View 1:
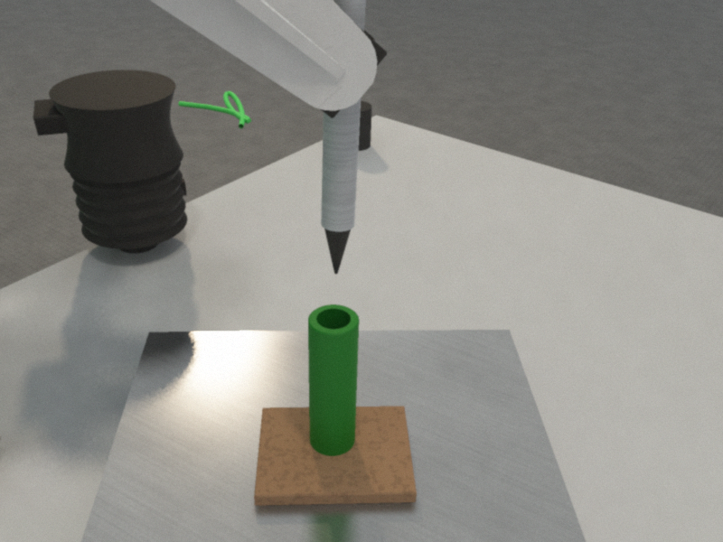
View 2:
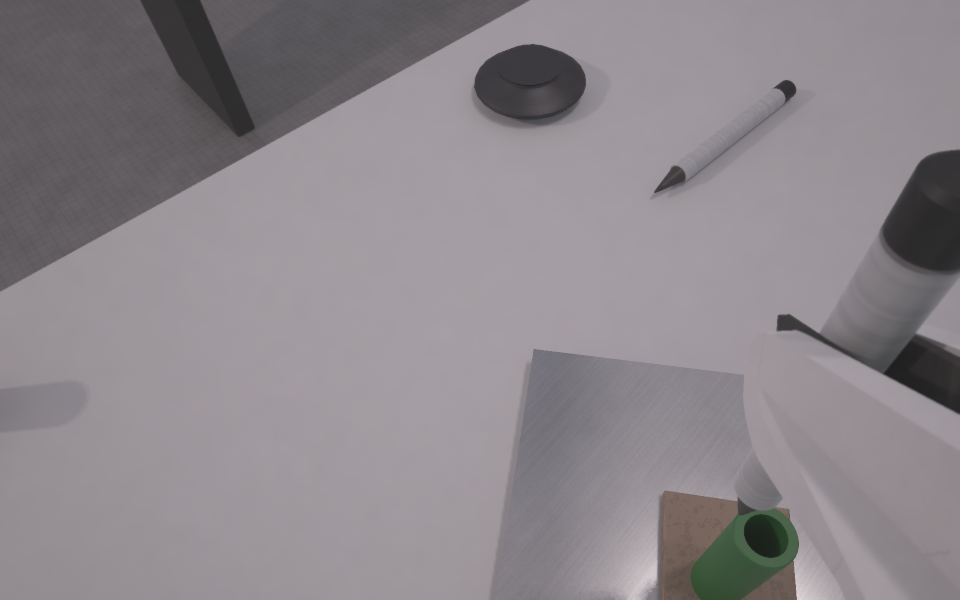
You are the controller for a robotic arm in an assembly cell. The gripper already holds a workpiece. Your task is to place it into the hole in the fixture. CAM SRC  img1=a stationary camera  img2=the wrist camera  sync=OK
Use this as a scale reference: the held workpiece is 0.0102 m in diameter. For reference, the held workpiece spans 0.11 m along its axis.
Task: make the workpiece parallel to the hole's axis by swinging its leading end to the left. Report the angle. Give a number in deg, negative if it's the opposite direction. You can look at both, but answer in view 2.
+2
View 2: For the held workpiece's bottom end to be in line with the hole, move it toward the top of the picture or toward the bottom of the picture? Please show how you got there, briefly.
Leading end at [740, 513], hole at [765, 535]
Gap along the axis ≈ 11.0 mm
Pushed straight in, it lands at [728, 526]
Its miss has a component of 9.8 px toward the top of the picture
Scale that way ≈ 4.15 px/mm
Offset = 9.8 / 4.15 = 2.4 mm
Answer: Down
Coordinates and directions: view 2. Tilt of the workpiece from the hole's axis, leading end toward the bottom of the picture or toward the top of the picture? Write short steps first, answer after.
Leading end at [740, 513]
50 mm back along its center line: [802, 422]
If it were straight, that would be at [814, 428]
The difference has a component of 7.4 px toward the top of the picture
At about 5.44 px/mm, that's 7.4 / 5.44 = 1.4 mm
Its tail end leans asin(1.4 / 50) = 2° that way, so its leading end points toward the bottom of the picture
Answer: Down
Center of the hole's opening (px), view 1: [333, 318]
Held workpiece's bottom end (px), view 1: [336, 273]
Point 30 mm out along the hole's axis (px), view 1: [334, 235]
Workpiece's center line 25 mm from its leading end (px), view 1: [338, 200]
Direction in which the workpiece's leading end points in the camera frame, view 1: [-0.05, 0.86, 0.51]
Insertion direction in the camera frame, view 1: [-0.03, 0.84, 0.54]
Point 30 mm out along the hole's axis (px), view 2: [807, 497]
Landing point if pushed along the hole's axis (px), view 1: [335, 301]
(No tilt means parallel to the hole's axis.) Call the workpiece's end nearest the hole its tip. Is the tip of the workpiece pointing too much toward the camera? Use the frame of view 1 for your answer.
Yes
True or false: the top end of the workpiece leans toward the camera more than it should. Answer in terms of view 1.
False
